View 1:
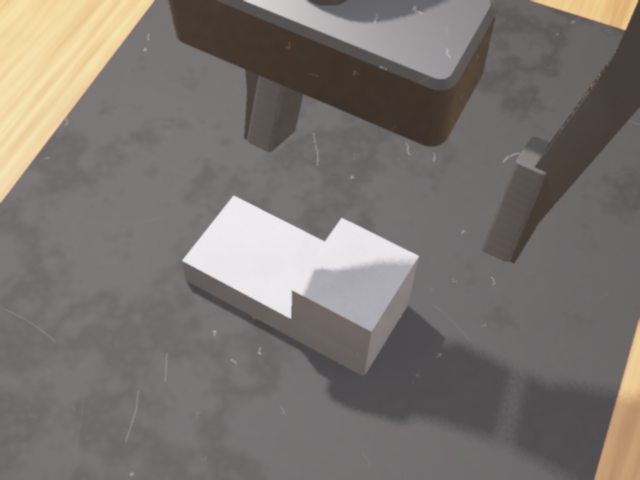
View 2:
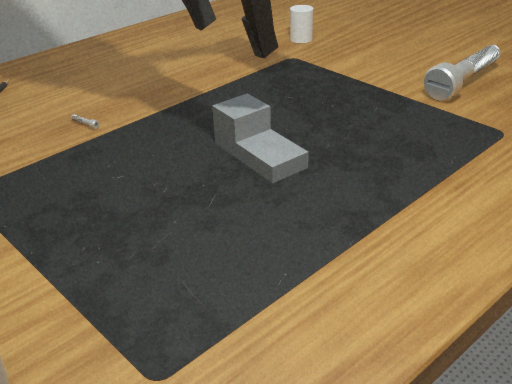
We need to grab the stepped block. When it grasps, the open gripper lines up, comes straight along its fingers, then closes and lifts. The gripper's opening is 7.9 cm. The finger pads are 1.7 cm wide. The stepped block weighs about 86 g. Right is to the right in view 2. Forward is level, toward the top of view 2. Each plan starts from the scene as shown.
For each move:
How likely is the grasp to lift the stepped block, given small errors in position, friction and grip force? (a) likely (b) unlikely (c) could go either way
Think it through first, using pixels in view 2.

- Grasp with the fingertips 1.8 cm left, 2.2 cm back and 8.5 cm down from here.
Open fingertips: (195, 118) and (244, 150)
Their height above the table: 2.0 cm
Way in: clear.
The fingers overlap it by 0.7 cm from their tips.
Width at the pads: 3.5 cm
Once gripped, the pads press on it head-on.
Weight: about 86 g
Center of mass: (253, 136)
The pads can hold that.
Answer: a

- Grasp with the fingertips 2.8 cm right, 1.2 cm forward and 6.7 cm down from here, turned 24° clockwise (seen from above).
Open fingertips: (257, 83) and (278, 117)
Their height above the table: 3.7 cm
Way in: clear.
The fingers overlap it by 0.6 cm from their tips.
They meet a corner or a slope.
That's too steep for friction to hold.
Answer: b

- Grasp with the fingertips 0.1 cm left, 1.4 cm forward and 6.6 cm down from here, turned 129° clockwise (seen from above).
Open fingertips: (196, 99) and (278, 97)
Their height above the table: 3.8 cm
Way in: clear.
The fingers overlap it by 0.4 cm from their tips.
They meet a corner or a slope.
That's too steep for friction to hold.
Answer: b

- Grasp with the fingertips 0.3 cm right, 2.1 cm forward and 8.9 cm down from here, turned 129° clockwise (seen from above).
Open fingertips: (202, 117) and (282, 115)
Their height above the table: 1.5 cm
Way in: clear.
The fingers overlap it by 2.1 cm from their tips.
They meet a corner or a slope.
That's too steep for friction to hold.
Answer: b

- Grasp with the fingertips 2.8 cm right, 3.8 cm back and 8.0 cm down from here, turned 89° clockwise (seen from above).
Open fingertips: (234, 152) and (301, 123)
Their height above the table: 2.4 cm
Way in: clear.
Between the pads: nothing. They close 0.5 cm short of it.
Answer: b
